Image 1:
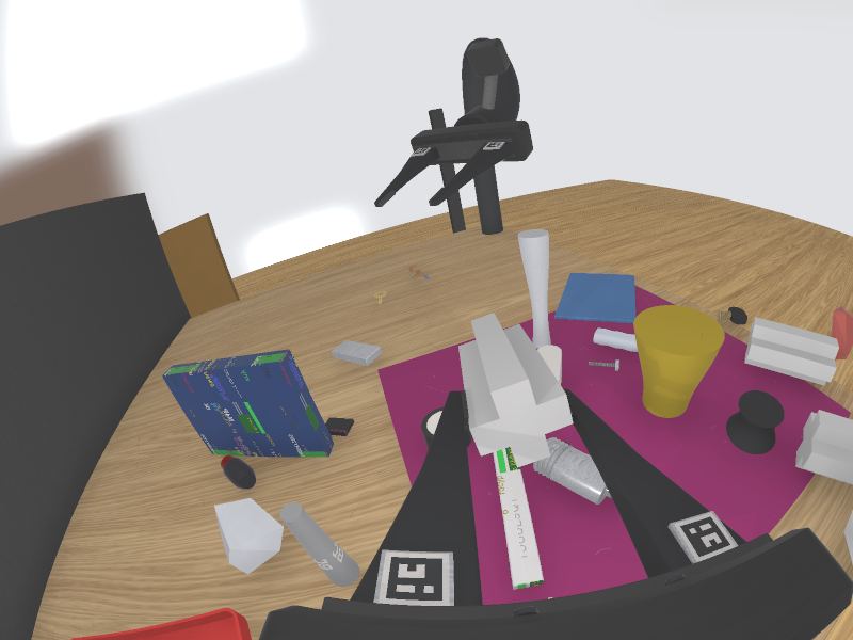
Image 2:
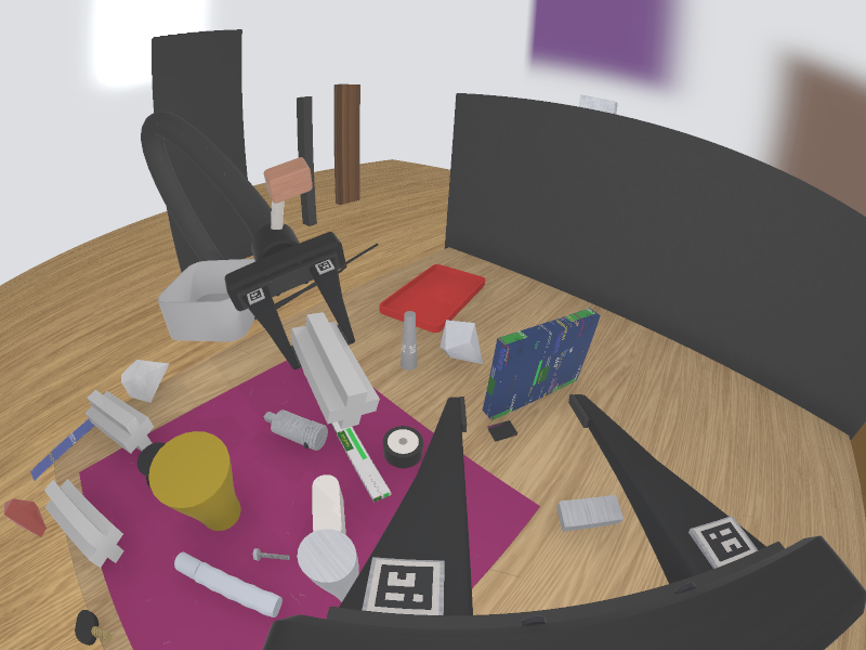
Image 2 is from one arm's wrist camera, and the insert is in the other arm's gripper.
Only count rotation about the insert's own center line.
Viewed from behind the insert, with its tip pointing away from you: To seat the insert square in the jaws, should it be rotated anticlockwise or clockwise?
Clockwise

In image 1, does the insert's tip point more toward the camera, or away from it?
Away
